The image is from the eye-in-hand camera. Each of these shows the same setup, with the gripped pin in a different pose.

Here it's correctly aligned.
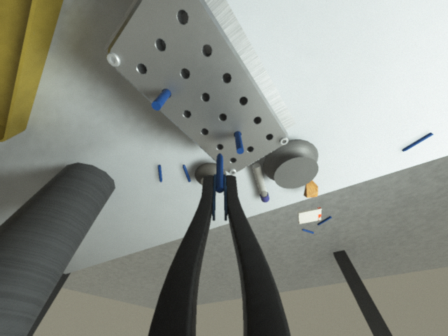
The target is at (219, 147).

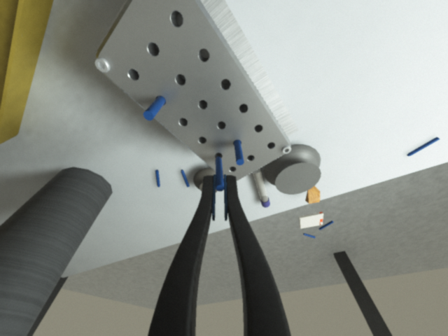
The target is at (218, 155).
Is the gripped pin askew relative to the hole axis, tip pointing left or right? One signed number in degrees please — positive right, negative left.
-2
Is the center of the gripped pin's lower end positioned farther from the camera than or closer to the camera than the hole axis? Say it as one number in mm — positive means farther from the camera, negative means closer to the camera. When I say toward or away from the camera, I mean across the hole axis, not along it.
1.9
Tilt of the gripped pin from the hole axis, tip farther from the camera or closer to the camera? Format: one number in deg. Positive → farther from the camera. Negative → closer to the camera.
7
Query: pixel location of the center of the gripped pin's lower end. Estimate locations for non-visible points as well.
(218, 158)

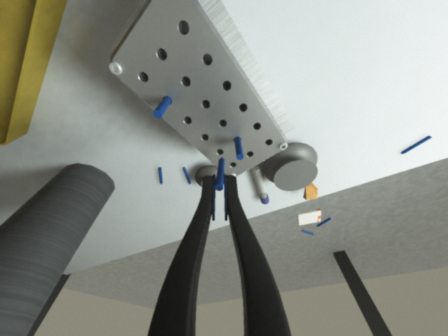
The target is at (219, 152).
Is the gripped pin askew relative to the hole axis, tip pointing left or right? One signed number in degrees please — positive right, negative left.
3
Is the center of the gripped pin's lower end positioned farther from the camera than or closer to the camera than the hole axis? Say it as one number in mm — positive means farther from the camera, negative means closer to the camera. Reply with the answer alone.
-0.2
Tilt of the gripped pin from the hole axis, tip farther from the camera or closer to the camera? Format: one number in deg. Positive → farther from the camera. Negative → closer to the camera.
9
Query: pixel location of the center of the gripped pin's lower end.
(221, 159)

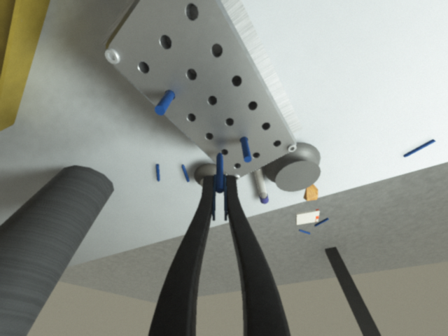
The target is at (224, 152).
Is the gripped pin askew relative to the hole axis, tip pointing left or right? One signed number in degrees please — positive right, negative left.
0
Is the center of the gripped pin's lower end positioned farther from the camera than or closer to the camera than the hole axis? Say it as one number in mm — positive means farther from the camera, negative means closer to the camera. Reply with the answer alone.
0.0
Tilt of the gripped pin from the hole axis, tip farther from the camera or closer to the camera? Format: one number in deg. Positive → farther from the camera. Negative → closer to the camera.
0
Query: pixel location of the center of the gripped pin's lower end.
(219, 154)

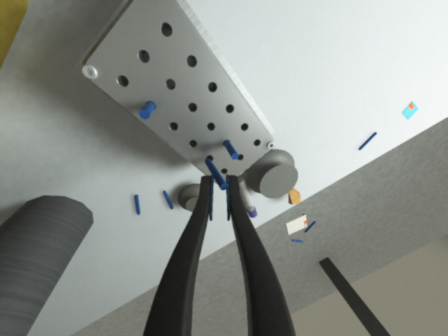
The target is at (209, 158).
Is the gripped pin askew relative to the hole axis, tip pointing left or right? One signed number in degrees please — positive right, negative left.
-8
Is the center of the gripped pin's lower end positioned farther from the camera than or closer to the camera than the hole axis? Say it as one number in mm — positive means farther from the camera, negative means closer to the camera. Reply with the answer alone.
-0.9
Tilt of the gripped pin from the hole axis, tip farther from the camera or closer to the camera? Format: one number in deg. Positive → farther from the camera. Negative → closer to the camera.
-2
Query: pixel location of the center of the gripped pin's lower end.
(206, 159)

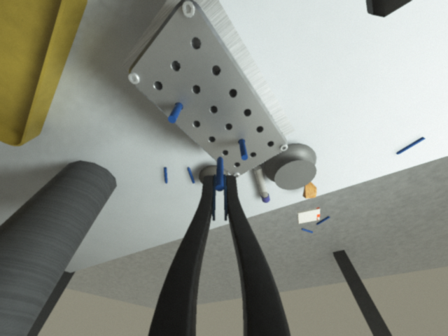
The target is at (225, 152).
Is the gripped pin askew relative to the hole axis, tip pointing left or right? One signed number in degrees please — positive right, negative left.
0
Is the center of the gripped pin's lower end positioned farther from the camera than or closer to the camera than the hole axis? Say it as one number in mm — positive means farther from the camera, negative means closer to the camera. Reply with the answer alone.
-8.1
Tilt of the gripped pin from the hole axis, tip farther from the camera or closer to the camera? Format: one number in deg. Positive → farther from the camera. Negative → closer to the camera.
7
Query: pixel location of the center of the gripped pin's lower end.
(220, 158)
